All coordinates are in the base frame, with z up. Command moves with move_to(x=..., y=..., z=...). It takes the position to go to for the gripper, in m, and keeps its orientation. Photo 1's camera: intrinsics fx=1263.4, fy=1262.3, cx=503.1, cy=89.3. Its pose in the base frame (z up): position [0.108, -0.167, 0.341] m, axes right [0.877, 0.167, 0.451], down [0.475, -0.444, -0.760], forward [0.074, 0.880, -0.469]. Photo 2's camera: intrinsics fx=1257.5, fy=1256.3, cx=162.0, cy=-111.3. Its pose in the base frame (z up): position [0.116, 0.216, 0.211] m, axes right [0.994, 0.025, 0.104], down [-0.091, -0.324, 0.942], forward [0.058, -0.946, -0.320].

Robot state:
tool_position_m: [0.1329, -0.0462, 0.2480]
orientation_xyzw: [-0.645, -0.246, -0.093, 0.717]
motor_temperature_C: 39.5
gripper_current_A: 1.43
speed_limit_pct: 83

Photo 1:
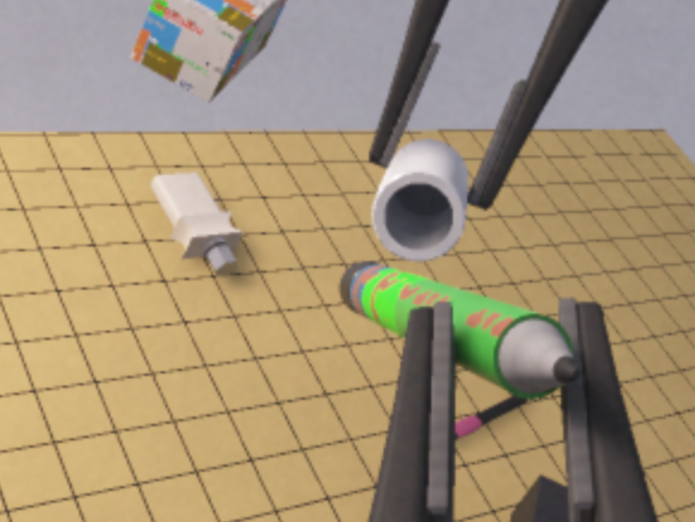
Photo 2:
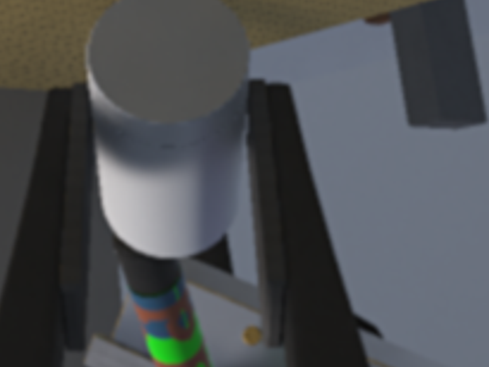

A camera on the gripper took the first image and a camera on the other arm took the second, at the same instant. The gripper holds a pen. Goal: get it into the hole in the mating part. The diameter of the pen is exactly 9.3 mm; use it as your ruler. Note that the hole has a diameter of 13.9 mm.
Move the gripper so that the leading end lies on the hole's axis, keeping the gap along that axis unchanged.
move_to(x=0.1372, y=-0.0430, z=0.2561)
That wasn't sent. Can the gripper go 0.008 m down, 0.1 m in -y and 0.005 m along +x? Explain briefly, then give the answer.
Now at [0.1329, -0.0462, 0.2480]
Move by [0.0050, -0.1000, -0.0080]
x: 0.1329 + 0.0050 = 0.1379
y: -0.0462 - 0.1000 = -0.1462
z: 0.2480 - 0.0080 = 0.2400
Answer: move_to(x=0.1379, y=-0.1462, z=0.2400)
